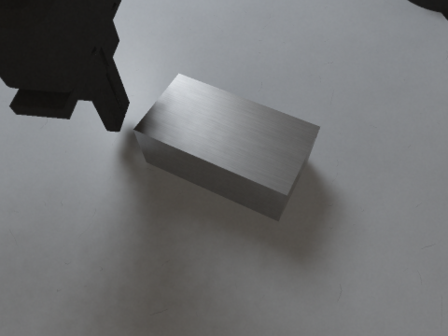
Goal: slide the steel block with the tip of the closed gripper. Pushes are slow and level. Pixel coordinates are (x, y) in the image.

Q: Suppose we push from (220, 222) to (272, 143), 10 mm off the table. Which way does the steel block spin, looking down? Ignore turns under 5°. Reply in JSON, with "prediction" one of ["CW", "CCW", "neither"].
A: {"prediction": "CCW"}

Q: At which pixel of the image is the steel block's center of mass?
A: (227, 145)

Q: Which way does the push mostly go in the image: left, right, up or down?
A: up
